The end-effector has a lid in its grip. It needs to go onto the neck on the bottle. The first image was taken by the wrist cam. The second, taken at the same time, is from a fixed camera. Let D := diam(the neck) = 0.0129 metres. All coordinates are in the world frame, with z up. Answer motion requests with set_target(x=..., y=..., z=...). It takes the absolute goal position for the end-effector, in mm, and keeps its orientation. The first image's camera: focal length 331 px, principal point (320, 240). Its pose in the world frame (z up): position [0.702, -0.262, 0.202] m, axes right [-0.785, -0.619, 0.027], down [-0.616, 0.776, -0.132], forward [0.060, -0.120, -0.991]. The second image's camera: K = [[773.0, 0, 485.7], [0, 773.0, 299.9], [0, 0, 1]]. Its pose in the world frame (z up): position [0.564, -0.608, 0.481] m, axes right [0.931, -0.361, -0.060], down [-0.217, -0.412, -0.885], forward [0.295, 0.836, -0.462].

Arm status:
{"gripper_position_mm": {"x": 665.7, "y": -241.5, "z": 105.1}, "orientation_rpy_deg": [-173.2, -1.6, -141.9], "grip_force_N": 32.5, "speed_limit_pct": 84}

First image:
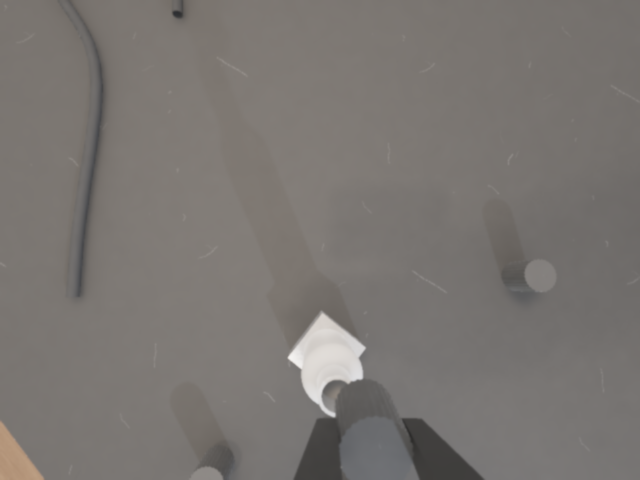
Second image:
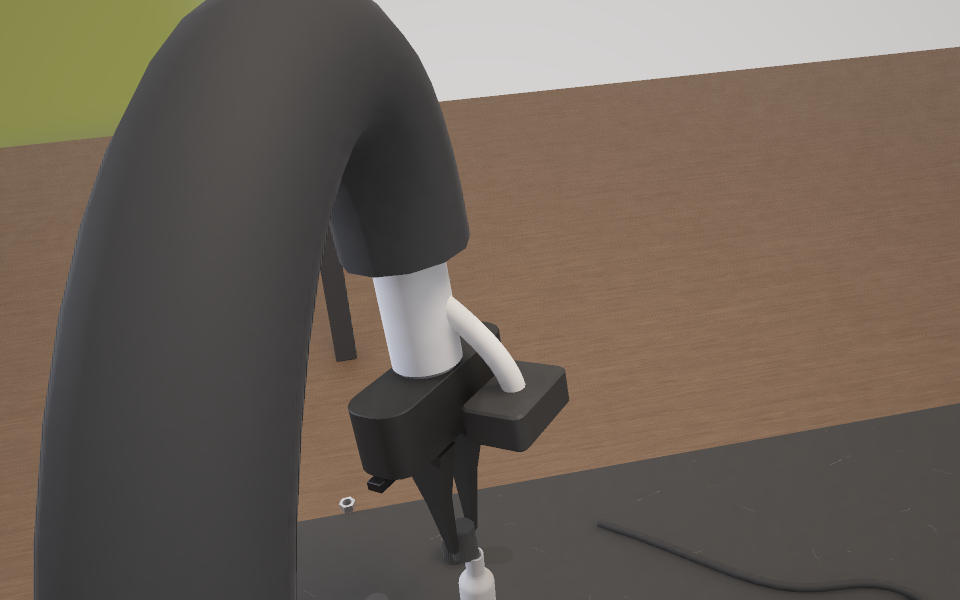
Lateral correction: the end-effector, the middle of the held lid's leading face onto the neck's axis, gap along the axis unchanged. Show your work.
Now at {"x": 665.7, "y": -241.5, "z": 105.1}
Move by {"x": 6.8, "y": 3.7, "z": 0.0}
x: 665.7 + 6.8 = 672.5
y: -241.5 + 3.7 = -237.8
z: 105.1 + 0.0 = 105.1
So: set_target(x=672.5, y=-237.8, z=105.1)
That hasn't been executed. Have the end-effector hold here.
set_target(x=665.7, y=-241.5, z=105.1)
